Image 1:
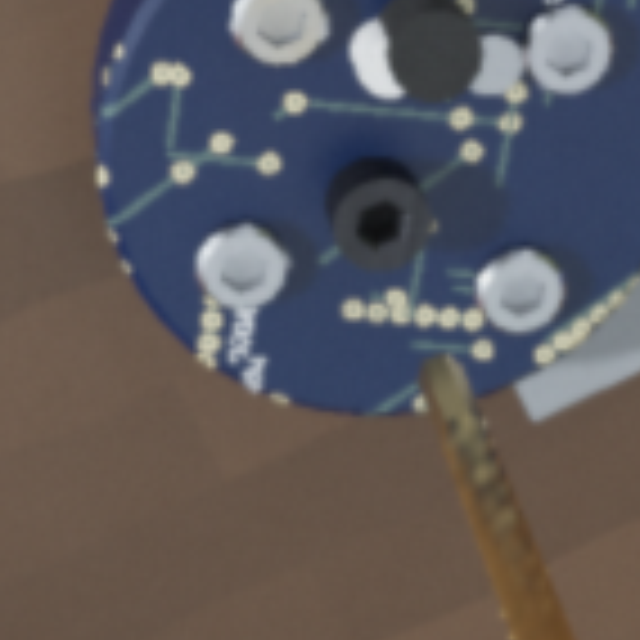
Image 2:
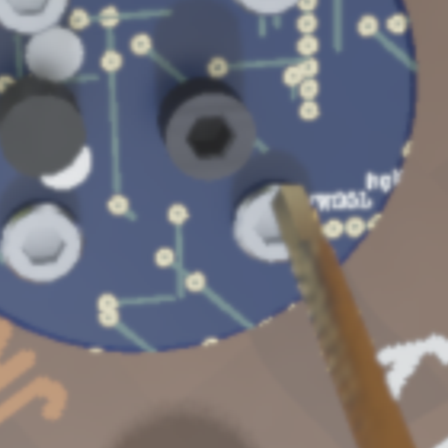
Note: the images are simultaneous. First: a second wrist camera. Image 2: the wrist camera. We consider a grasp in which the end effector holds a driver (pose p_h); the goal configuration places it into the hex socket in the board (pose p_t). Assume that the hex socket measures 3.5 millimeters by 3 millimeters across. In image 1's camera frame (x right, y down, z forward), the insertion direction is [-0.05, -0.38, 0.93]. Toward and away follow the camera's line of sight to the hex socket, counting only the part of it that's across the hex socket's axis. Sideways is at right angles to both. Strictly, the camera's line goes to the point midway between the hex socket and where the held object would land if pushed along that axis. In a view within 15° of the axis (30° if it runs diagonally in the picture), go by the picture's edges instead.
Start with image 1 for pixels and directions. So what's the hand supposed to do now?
Tilt the driver's tail end 4° farther from the camera, pivoting on its tip. Turn it 3° counterclockwise, as seen from its tail end. Shift the driver 2.7 mm closer to the camera. Then slide it straight in.

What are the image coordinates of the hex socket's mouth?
[382, 225]

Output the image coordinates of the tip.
[438, 372]

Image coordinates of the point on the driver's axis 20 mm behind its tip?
[492, 507]

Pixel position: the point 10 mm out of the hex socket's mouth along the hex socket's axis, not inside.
[405, 283]

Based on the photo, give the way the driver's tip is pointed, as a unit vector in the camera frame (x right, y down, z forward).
[-0.02, -0.32, 0.95]

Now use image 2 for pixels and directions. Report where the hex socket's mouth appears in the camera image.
[211, 137]

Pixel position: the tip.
[290, 201]

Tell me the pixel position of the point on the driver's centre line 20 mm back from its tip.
[338, 324]

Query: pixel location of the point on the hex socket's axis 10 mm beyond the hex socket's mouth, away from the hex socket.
[234, 180]

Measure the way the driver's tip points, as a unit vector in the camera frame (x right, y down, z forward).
[-0.02, -0.32, 0.95]

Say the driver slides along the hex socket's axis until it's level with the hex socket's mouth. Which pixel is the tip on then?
[241, 119]

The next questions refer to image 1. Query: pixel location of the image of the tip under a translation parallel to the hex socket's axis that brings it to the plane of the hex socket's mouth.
[394, 258]

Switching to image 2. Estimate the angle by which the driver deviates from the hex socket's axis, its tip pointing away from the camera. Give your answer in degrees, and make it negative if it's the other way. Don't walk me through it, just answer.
0

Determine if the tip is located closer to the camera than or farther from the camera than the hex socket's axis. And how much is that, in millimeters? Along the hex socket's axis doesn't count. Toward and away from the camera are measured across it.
0.0 mm
